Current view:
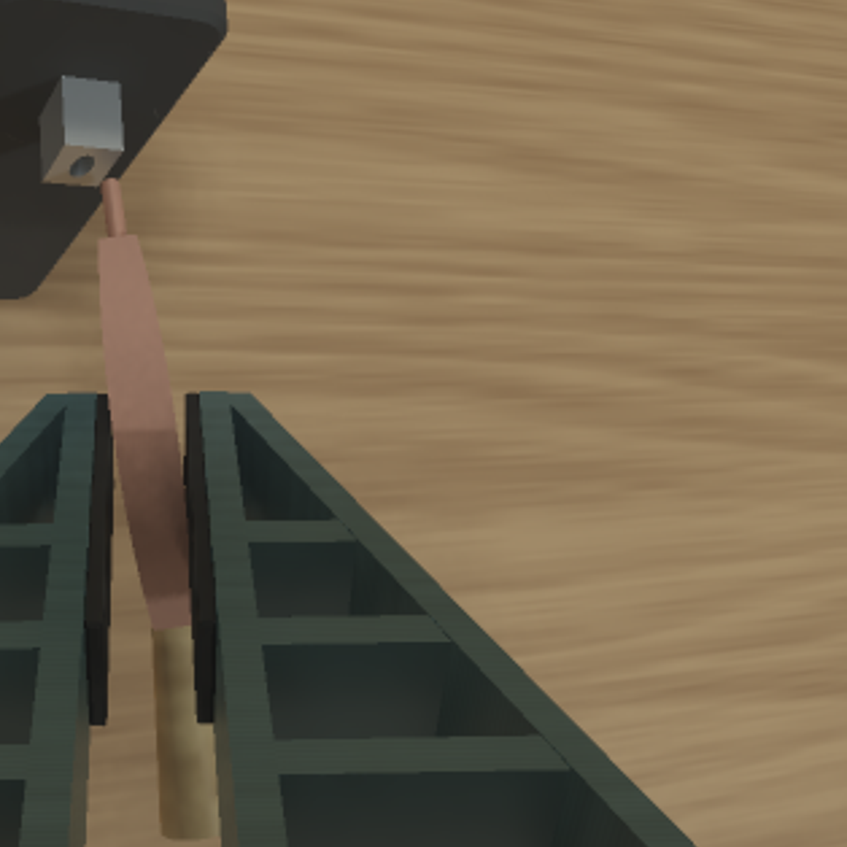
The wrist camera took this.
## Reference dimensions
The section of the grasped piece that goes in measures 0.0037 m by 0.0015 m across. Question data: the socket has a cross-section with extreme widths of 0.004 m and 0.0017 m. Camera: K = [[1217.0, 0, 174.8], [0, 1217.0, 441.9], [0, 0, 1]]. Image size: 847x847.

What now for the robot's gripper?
Swing the grasped piece's rear end 5° to the left and 10° toward the viewer, pivoting on its tip. Turn it 20° clockwise, as seen from its rear end. Move the grasped piece 2.1 mm to the left. Then guide it straight in.

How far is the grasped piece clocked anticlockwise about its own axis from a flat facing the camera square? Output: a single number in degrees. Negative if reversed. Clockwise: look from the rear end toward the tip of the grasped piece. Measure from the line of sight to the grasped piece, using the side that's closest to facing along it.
0

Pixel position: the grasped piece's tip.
[110, 184]

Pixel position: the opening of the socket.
[81, 166]

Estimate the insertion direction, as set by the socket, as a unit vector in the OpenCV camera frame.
[-0.06, -0.98, 0.20]

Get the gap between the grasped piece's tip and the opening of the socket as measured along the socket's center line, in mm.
1.4 mm

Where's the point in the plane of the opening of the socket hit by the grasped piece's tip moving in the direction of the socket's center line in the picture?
[109, 168]
